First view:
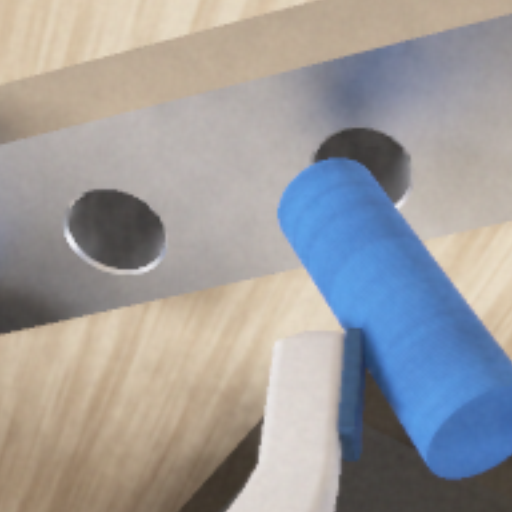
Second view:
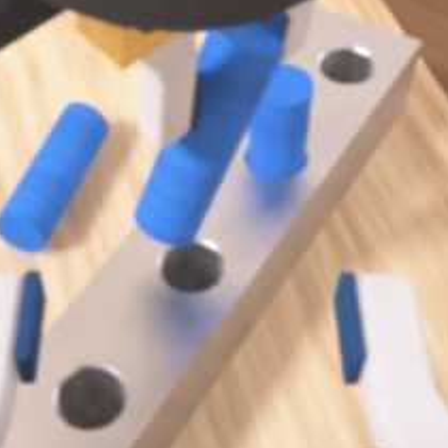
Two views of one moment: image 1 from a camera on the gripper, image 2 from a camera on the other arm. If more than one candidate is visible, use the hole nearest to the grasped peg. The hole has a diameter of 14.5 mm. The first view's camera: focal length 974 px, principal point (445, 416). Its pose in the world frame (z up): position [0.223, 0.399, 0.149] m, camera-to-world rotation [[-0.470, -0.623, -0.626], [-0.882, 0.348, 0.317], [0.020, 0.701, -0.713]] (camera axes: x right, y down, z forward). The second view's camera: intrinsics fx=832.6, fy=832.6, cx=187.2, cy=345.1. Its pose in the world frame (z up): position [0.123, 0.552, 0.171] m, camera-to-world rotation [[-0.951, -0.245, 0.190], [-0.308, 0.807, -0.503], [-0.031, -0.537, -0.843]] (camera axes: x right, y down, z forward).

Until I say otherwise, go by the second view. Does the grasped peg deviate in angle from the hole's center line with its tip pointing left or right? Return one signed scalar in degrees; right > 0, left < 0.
-24
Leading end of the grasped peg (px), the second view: (165, 224)
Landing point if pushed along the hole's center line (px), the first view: (334, 151)
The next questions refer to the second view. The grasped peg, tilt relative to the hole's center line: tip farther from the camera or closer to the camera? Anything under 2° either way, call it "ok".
Closer
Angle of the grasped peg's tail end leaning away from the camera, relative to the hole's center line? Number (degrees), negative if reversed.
13
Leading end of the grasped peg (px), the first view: (327, 204)
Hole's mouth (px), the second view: (192, 265)
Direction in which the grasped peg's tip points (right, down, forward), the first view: [-0.46, -0.69, 0.56]
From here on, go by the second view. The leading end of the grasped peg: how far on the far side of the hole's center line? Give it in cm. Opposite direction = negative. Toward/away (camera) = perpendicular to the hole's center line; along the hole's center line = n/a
0.05
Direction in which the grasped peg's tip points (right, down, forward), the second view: [-0.36, 0.68, 0.64]
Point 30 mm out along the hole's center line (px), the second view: (188, 170)
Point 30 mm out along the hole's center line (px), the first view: (351, 301)
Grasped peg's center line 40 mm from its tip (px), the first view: (469, 411)
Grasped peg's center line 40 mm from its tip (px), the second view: (240, 52)
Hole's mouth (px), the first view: (361, 175)
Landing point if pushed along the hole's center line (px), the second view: (168, 265)
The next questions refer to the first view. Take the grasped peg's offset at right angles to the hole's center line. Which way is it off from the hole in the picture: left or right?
Left
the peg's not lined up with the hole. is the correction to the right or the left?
to the right
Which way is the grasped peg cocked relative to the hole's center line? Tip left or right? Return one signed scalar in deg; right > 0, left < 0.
-27
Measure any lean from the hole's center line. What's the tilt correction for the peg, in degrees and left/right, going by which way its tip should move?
27° right
